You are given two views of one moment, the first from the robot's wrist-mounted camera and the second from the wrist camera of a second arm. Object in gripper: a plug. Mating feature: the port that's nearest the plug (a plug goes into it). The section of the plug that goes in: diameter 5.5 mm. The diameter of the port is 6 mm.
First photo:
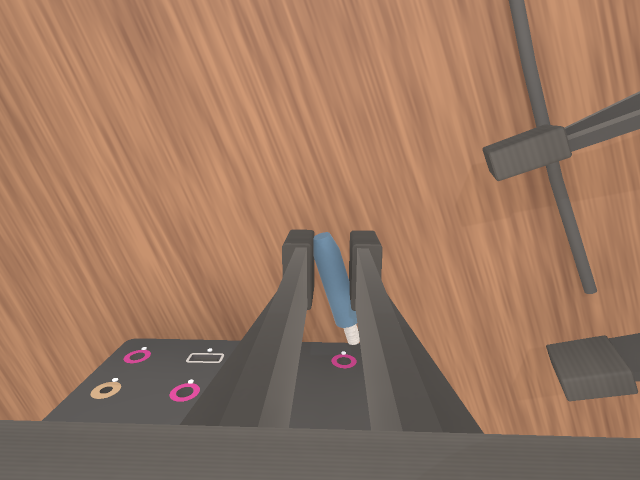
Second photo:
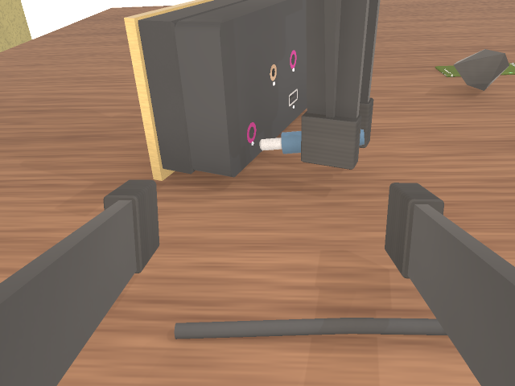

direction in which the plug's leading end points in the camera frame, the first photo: [0.29, 0.90, 0.33]
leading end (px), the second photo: (260, 145)
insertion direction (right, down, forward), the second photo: [-0.91, -0.18, 0.38]
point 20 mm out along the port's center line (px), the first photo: (344, 316)
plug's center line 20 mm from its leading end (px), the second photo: (301, 141)
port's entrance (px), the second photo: (251, 132)
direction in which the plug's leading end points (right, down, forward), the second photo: [-0.98, 0.06, 0.19]

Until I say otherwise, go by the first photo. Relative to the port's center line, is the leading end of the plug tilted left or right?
right

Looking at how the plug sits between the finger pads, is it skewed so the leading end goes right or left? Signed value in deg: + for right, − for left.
17
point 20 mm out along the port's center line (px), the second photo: (289, 137)
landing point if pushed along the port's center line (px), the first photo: (354, 356)

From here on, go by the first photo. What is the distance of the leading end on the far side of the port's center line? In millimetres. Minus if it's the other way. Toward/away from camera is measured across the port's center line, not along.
4

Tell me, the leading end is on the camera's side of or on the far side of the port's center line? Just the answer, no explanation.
far side
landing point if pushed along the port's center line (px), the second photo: (248, 143)

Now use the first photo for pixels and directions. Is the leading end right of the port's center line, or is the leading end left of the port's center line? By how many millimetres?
4 mm right

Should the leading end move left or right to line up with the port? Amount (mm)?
4 mm left

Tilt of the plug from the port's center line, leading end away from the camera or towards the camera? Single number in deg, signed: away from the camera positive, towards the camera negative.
7
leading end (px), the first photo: (354, 342)
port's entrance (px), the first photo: (343, 361)
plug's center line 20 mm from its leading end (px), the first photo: (341, 301)

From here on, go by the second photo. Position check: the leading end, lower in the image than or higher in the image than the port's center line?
lower

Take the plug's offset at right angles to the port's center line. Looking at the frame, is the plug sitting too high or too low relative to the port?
Too low
